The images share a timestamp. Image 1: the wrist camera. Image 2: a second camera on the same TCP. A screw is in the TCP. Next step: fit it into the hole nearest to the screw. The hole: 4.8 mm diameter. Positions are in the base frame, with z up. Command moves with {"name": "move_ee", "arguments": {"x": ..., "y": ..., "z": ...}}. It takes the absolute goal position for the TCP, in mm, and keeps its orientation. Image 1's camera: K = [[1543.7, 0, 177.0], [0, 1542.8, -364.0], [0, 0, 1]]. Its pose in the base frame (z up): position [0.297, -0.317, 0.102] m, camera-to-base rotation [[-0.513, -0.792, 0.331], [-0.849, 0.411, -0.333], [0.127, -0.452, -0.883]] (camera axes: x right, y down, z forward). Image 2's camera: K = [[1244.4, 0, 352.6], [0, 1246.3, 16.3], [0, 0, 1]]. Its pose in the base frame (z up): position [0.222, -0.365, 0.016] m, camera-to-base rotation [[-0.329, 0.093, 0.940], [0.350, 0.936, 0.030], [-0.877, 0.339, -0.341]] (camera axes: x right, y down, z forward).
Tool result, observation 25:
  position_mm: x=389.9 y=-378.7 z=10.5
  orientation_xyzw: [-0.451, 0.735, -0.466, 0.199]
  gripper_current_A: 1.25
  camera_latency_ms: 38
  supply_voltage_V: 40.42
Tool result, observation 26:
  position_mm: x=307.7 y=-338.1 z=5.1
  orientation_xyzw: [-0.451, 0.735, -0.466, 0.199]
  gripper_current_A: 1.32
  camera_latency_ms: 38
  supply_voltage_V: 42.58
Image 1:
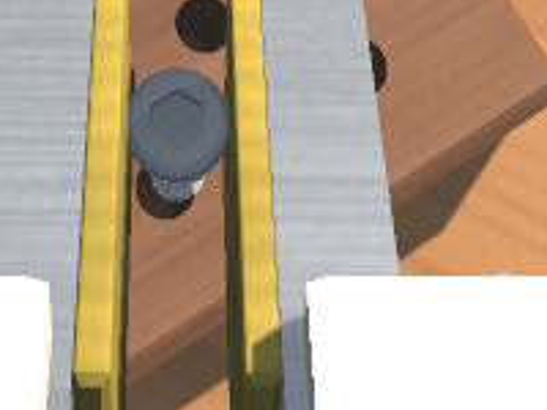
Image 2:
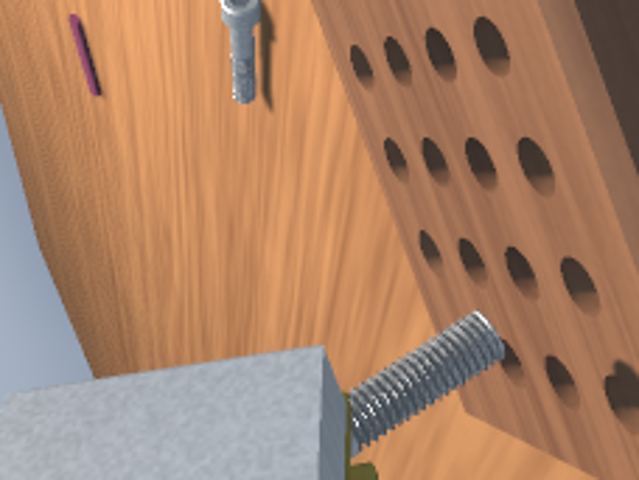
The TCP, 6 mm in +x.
{"name": "move_ee", "arguments": {"x": 313.7, "y": -338.1, "z": 5.1}}
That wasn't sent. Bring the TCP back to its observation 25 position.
{"name": "move_ee", "arguments": {"x": 389.9, "y": -378.7, "z": 10.5}}
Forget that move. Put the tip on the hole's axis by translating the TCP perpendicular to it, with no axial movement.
{"name": "move_ee", "arguments": {"x": 307.7, "y": -338.2, "z": 5.1}}
